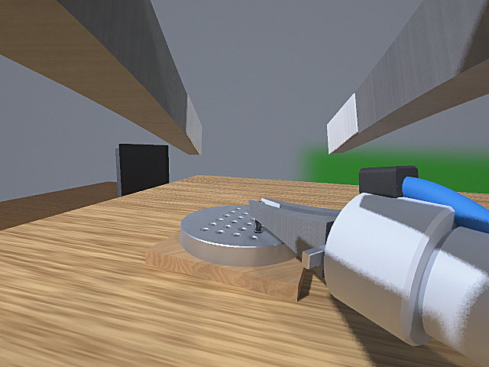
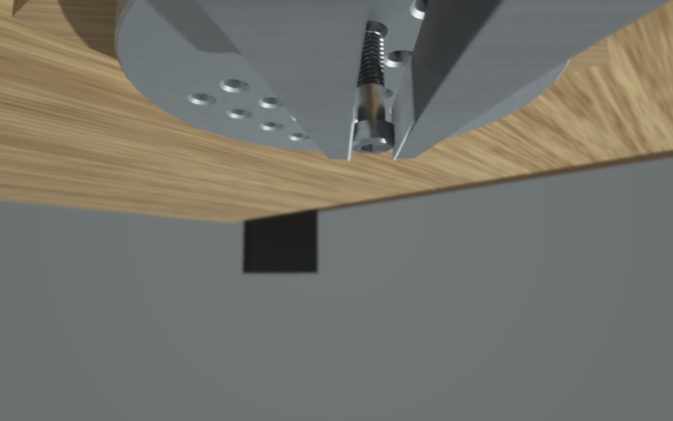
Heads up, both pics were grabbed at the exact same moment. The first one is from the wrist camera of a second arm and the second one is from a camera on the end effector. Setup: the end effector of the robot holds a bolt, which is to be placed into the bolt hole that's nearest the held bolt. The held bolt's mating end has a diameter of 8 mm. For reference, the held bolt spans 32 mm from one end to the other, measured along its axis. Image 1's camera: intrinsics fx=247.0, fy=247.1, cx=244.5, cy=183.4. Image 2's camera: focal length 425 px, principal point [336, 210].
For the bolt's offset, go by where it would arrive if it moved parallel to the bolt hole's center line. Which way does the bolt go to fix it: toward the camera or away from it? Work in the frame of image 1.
Toward the camera, 0.7 mm.

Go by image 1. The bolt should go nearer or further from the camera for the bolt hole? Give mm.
Nearer, 0.7 mm.

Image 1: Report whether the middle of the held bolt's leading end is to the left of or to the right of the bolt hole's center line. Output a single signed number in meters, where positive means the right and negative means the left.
-0.0009
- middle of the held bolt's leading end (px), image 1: [257, 230]
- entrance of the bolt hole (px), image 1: [258, 231]
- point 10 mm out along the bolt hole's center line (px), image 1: [258, 222]
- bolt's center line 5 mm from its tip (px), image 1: [257, 226]
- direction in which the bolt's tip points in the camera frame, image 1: [-0.03, 0.99, 0.17]
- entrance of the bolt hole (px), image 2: [368, 32]
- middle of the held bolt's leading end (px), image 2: [369, 37]
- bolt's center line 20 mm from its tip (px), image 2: [371, 104]
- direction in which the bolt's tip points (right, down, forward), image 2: [-0.01, -0.99, 0.15]
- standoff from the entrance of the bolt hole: 0.0010 m
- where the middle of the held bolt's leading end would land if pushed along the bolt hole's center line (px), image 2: [369, 34]
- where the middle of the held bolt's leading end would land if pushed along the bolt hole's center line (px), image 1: [257, 231]
